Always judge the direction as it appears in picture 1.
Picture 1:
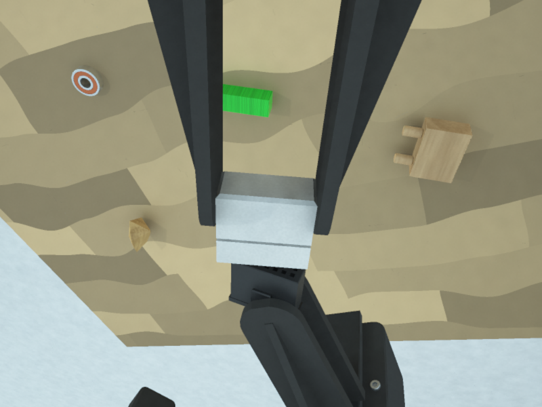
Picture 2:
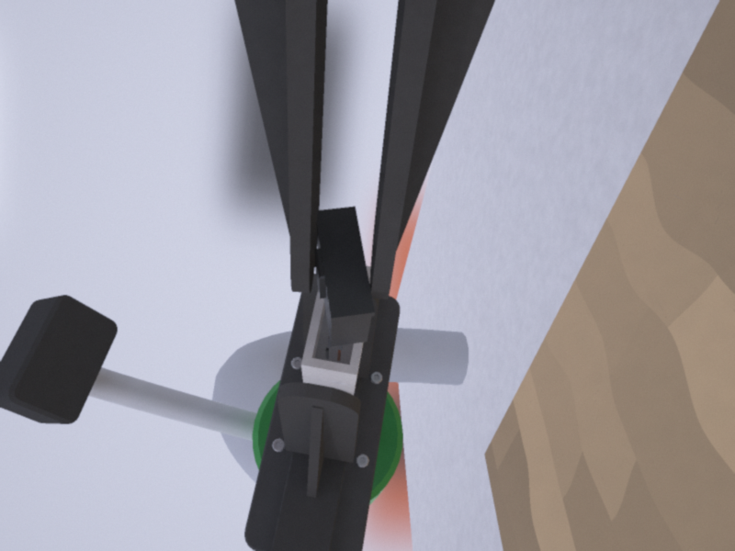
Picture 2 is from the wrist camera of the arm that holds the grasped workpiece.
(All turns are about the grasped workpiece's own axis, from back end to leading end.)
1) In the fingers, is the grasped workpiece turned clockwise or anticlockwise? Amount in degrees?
clockwise, 13°
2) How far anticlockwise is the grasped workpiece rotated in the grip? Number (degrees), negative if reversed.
-13
